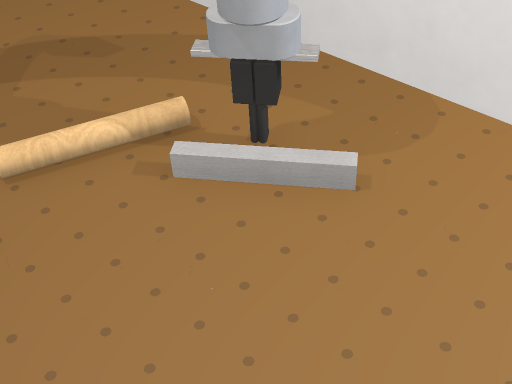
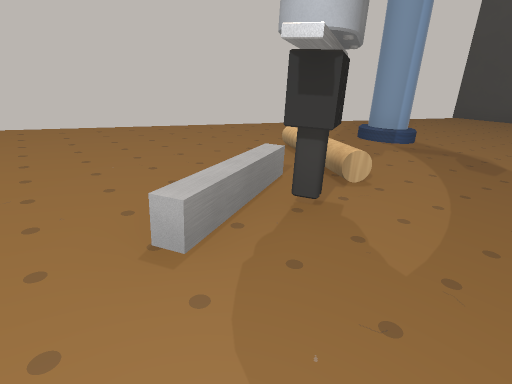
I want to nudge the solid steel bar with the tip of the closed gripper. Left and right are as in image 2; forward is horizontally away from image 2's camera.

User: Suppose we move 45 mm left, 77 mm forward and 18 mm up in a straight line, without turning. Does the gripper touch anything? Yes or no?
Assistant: Yes
